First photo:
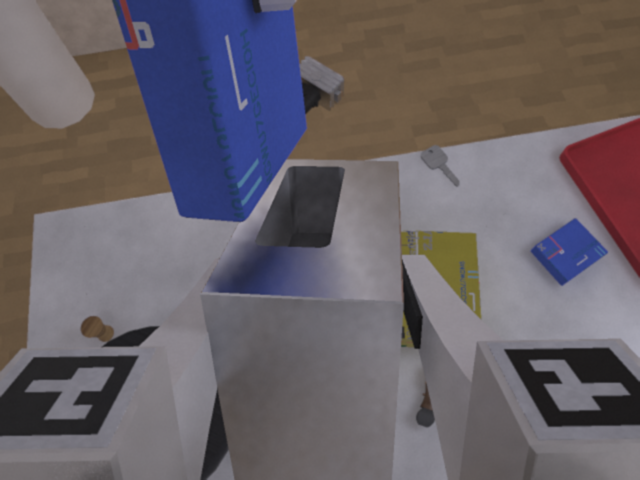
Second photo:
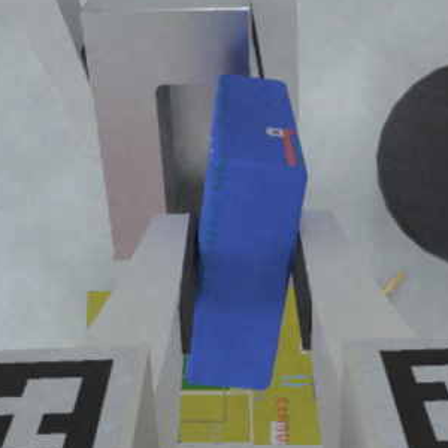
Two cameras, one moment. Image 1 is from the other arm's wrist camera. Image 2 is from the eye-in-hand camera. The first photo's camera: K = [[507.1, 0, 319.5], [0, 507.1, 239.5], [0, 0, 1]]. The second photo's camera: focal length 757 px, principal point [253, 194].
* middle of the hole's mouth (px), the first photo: [305, 200]
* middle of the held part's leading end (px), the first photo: [251, 168]
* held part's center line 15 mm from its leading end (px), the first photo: [236, 96]
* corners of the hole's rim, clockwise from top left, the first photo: [288, 165], [345, 166], [329, 248], [252, 245]
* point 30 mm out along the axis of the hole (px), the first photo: [298, 54]
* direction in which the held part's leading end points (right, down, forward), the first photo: [0.09, 0.80, 0.60]
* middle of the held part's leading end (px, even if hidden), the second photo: [240, 168]
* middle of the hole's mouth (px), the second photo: [195, 169]
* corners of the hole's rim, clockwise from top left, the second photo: [154, 84], [225, 83], [232, 244], [169, 244]
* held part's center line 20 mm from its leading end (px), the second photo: [241, 211]
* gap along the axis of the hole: 0.9 cm
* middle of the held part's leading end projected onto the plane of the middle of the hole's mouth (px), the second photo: [242, 147]
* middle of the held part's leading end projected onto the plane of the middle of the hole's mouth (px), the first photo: [255, 210]
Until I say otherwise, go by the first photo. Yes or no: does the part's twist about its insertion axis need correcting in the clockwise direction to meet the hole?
No
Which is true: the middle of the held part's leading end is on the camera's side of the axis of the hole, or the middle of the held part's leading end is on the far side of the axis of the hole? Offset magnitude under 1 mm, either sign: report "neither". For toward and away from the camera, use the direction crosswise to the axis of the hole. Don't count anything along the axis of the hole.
camera's side
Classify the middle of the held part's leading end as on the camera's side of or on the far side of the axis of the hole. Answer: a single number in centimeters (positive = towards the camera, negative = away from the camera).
0.3
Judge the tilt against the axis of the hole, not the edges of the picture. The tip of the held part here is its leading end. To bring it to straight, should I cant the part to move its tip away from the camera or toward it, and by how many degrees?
Tip toward the camera, 6°
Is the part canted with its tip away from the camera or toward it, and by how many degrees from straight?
Tip away from the camera, 6°
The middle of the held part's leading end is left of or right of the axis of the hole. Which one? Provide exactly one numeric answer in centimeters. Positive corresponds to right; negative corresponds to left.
-1.1
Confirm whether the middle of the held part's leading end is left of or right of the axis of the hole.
left
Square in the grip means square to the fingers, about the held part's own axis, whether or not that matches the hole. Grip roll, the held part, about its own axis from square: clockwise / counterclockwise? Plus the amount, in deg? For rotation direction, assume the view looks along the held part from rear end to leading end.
9° clockwise
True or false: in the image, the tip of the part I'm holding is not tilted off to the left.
True
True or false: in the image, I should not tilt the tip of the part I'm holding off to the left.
False
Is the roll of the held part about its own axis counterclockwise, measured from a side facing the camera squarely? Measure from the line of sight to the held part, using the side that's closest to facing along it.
no
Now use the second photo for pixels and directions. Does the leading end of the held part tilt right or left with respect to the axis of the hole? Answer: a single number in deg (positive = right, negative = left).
-2
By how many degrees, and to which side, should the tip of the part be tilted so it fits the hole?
2° to the right
